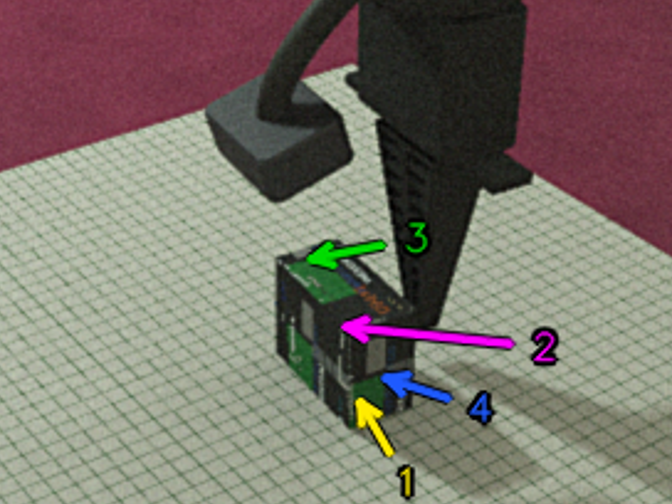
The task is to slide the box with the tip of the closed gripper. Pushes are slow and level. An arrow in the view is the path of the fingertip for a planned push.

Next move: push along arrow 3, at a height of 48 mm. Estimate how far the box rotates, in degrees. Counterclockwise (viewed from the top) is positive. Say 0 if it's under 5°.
25
